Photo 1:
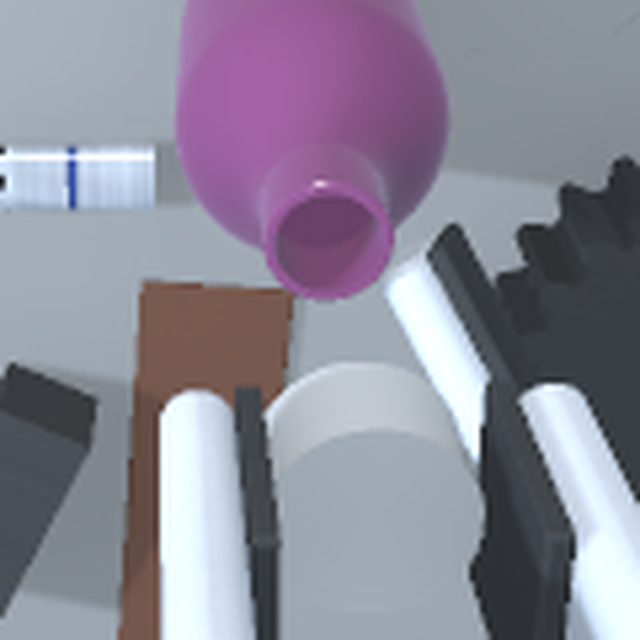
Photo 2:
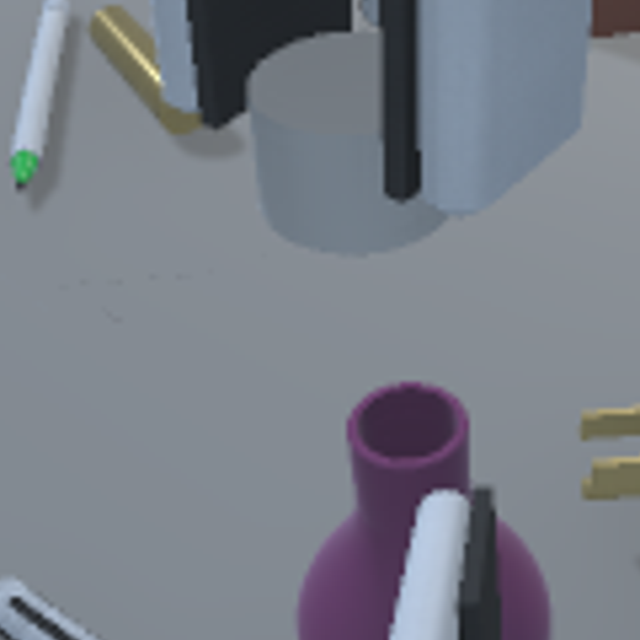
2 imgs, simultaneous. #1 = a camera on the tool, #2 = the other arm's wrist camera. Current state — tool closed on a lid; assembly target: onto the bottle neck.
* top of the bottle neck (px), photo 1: (328, 243)
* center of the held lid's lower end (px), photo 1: (356, 450)
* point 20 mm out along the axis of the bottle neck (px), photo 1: (339, 321)
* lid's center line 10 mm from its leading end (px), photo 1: (368, 505)
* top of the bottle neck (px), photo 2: (407, 423)
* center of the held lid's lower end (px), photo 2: (358, 195)
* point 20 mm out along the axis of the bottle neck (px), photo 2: (397, 294)
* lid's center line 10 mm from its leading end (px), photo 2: (355, 108)
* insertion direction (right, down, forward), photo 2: [0.01, 0.68, 0.73]
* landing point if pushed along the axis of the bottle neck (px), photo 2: (384, 453)
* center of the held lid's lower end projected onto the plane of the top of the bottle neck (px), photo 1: (332, 287)
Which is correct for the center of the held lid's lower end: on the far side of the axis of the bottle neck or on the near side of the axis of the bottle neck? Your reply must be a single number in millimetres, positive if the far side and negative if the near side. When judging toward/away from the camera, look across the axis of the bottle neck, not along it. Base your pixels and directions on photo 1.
5.7
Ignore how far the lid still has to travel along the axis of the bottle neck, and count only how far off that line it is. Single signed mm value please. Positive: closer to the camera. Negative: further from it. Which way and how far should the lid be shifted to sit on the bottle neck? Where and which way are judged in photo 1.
5.7
